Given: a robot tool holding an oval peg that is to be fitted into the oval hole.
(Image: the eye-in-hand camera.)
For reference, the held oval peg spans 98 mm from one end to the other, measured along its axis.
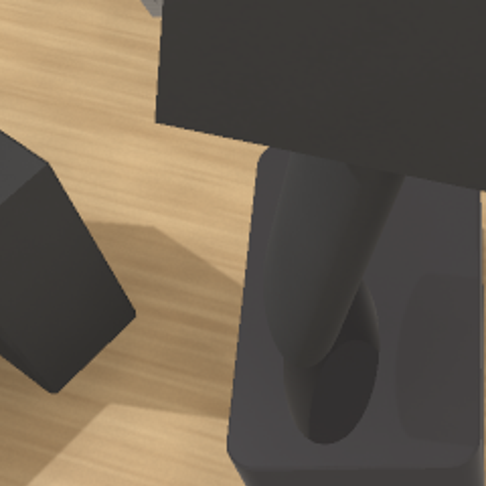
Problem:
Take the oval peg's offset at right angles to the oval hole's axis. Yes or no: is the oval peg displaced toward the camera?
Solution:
No
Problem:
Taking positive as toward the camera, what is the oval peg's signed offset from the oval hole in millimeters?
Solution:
-3 mm
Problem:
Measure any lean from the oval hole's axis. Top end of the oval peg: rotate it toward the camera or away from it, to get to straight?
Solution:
Away
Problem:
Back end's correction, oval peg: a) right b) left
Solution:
b
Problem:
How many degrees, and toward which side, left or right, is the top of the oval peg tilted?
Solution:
19 degrees, right
